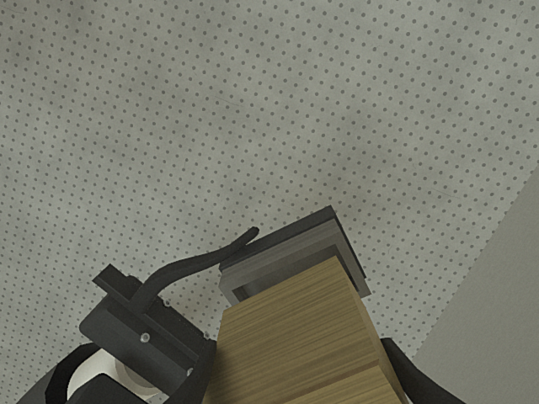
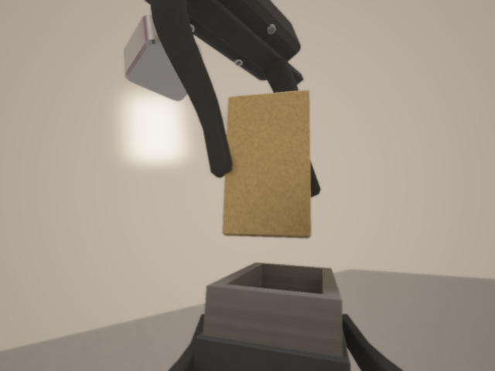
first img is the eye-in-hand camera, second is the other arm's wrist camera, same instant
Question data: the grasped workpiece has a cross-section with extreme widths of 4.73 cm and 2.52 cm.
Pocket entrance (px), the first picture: (295, 290)
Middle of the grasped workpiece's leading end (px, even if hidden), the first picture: (293, 306)
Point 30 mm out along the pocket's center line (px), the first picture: (303, 349)
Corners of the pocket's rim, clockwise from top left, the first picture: (231, 290), (335, 243), (359, 291), (260, 332)
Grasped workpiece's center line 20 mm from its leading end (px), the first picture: (298, 350)
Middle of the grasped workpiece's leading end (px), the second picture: (275, 236)
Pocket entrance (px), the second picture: (284, 274)
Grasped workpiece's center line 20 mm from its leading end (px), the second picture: (275, 182)
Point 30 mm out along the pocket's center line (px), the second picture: (285, 191)
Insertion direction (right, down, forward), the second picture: [-0.04, 0.99, -0.16]
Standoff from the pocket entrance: 13.3 mm
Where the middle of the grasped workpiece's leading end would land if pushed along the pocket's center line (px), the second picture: (274, 274)
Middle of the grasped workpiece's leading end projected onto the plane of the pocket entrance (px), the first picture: (291, 284)
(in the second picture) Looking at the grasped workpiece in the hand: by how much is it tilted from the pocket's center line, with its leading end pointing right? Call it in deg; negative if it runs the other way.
1
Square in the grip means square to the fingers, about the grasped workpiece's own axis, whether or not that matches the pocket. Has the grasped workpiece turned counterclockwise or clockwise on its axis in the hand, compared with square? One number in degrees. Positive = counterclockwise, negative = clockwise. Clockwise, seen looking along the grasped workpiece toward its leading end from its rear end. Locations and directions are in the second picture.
30
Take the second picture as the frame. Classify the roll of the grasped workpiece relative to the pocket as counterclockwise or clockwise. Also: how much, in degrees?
2° counterclockwise
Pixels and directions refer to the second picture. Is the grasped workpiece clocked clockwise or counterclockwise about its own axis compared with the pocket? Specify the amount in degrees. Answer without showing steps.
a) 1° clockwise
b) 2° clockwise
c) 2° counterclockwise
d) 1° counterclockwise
c
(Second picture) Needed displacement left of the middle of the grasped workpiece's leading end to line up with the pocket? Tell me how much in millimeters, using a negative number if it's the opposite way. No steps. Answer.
-3.5
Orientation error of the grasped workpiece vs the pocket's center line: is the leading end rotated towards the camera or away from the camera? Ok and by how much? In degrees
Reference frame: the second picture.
0°
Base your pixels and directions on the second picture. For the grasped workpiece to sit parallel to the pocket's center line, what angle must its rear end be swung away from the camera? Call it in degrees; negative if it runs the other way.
0
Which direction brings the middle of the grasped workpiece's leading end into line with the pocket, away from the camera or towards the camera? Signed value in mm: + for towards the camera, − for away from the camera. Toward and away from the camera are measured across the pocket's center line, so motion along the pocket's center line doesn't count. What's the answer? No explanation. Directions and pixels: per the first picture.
-3.2
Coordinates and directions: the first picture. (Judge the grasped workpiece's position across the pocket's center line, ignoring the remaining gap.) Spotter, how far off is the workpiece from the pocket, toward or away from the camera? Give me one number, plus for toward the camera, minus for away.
+3.2 mm
